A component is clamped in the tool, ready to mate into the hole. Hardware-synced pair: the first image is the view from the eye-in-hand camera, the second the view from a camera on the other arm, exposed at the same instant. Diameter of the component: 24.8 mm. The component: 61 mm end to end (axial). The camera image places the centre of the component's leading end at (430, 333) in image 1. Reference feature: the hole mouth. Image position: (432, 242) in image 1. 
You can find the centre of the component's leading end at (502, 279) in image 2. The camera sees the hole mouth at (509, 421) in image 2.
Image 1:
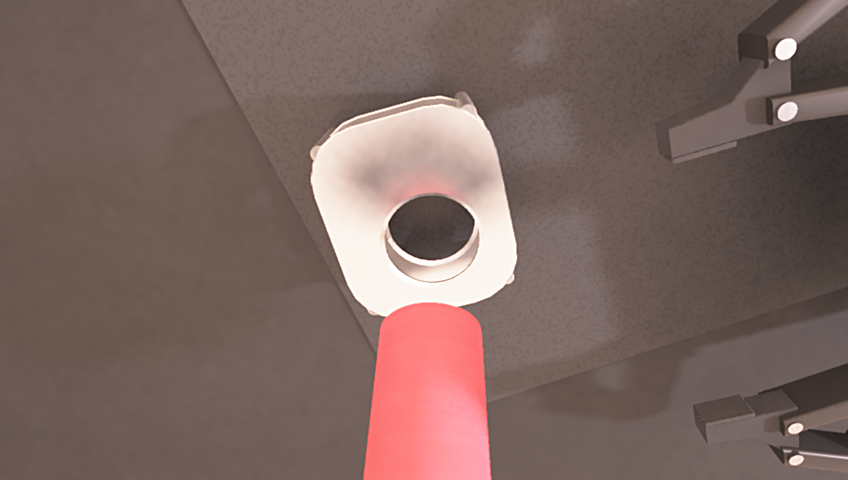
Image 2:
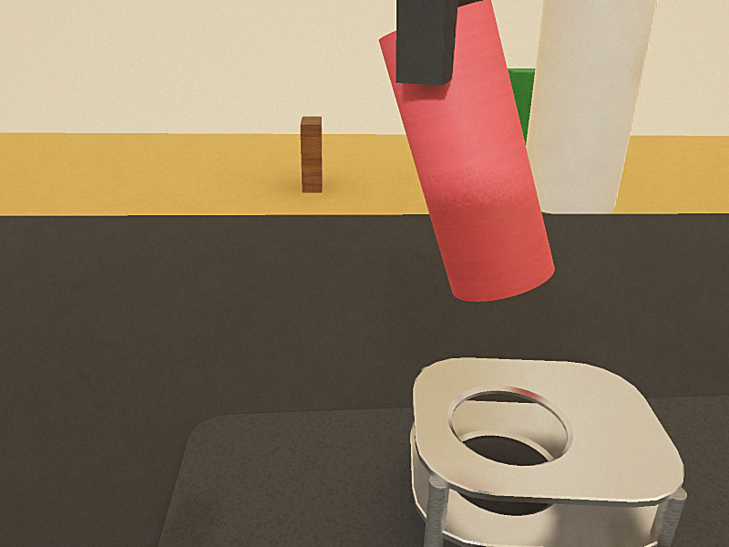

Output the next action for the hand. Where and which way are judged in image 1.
Tilt the component's rear end 2 degrees to the right and 20 degrees toward the viewer, pivoting on its leading end. Shift the component 7 mm toward the viewer. Then push it straight in.
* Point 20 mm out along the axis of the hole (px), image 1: (433, 271)
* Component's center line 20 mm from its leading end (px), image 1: (428, 409)
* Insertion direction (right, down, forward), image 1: [0.00, -0.40, 0.92]
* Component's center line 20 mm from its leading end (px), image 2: (481, 200)
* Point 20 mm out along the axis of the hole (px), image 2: (518, 358)
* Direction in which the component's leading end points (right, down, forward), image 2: [0.31, 0.91, 0.28]
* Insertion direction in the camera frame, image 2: [-0.02, 0.91, 0.42]
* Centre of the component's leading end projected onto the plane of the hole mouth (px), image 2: (484, 414)
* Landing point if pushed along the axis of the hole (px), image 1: (429, 260)
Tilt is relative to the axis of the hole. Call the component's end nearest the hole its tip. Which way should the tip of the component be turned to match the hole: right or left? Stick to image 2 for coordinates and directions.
Left
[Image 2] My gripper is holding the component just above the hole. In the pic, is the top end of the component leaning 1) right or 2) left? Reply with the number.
2
